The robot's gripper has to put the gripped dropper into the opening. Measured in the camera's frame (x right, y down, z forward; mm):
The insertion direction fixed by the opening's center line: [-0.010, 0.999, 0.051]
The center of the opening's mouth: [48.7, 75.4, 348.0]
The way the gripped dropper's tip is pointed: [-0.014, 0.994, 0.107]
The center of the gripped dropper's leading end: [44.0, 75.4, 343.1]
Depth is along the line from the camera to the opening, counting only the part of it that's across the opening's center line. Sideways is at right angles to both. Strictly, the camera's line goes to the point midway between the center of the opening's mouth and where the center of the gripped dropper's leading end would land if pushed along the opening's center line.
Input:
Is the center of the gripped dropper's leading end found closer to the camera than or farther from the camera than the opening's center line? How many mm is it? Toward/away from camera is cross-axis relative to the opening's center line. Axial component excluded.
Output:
closer, 5.5 mm

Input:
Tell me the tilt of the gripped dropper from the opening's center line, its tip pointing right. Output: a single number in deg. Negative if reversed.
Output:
-1

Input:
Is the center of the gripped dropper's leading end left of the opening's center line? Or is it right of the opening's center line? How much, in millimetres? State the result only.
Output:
left, 3.9 mm

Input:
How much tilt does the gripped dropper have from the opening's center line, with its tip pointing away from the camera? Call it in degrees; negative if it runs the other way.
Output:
3
